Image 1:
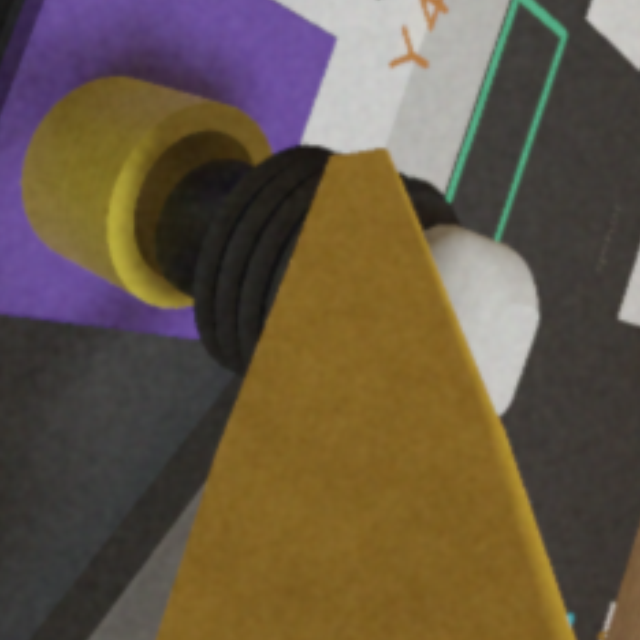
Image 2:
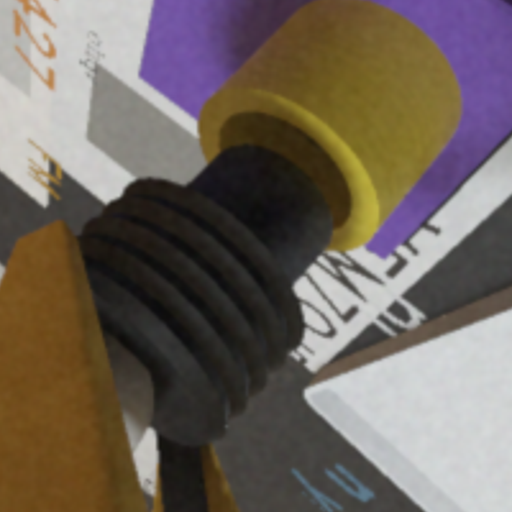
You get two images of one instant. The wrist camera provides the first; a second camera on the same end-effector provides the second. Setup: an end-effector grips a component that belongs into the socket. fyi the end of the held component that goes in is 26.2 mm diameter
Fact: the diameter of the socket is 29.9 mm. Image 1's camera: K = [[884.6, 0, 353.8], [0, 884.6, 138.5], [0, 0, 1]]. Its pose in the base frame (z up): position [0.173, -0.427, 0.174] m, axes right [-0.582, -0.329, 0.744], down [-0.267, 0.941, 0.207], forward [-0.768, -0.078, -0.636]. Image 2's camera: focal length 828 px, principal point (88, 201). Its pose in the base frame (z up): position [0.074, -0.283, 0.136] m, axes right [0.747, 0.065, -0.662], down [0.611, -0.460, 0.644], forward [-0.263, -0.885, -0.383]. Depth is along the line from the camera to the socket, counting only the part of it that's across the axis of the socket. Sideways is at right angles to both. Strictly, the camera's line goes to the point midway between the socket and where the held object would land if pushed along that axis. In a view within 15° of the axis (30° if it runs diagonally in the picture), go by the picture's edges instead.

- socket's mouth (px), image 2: (281, 173)

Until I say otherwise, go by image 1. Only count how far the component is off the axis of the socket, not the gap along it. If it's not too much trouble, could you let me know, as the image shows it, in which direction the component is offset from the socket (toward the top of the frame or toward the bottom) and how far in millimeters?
Toward the bottom of the frame, 2.4 mm

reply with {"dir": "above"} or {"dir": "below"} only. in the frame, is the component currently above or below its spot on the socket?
{"dir": "below"}
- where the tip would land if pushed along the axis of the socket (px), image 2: (294, 175)
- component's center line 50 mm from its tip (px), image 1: (426, 323)
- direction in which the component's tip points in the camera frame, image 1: [-0.75, -0.24, 0.62]
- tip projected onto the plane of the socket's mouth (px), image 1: (187, 215)
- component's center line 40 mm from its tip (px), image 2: (132, 346)
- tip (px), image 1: (209, 224)
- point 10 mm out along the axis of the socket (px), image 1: (234, 220)
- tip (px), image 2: (274, 198)
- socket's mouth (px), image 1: (199, 206)

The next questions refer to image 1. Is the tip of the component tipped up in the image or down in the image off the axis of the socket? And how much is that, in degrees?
up, 1 deg

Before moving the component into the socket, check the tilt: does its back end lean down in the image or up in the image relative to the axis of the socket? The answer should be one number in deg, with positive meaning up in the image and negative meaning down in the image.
-1

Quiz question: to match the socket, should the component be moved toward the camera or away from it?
Away from it

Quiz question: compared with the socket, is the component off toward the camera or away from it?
Toward it
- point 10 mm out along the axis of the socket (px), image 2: (251, 207)
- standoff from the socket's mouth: 6.7 mm
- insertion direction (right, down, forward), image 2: [0.66, -0.64, 0.38]
